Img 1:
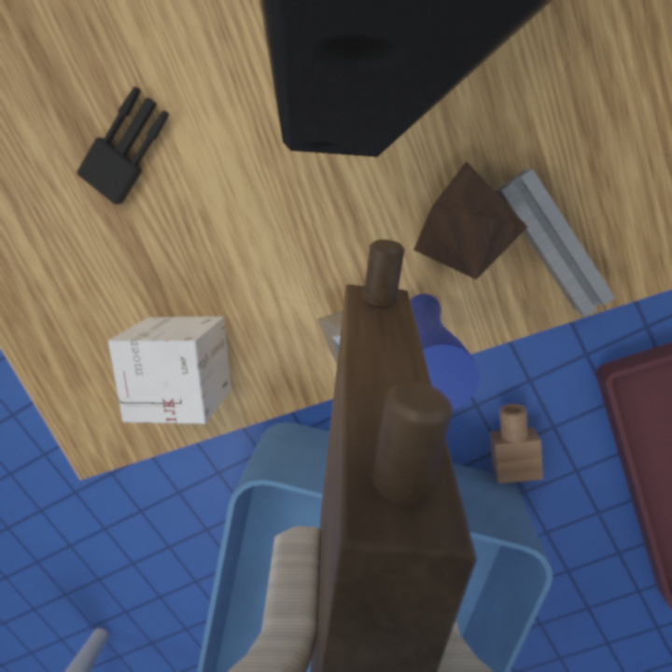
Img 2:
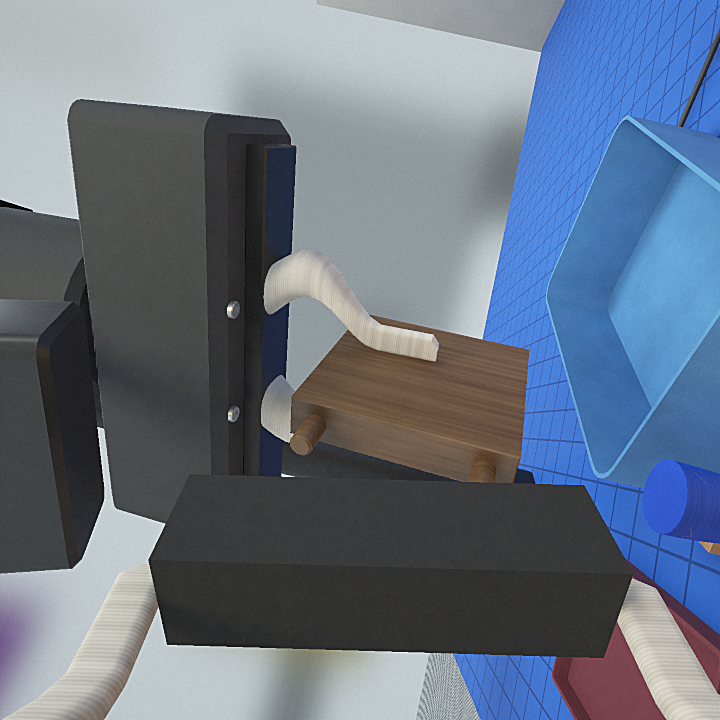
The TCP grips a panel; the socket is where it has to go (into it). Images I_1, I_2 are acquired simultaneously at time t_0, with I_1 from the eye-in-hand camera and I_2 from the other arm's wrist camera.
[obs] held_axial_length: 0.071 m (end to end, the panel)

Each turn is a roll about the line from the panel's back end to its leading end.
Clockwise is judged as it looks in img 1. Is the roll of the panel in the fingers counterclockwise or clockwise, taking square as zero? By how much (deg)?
clockwise, 1°

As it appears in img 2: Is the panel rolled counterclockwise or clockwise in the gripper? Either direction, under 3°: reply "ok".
ok

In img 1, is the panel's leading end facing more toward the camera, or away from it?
toward

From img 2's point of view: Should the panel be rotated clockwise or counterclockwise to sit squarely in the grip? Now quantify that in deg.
counterclockwise, 1°

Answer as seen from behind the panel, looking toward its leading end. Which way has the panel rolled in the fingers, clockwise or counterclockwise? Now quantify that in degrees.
counterclockwise, 1°
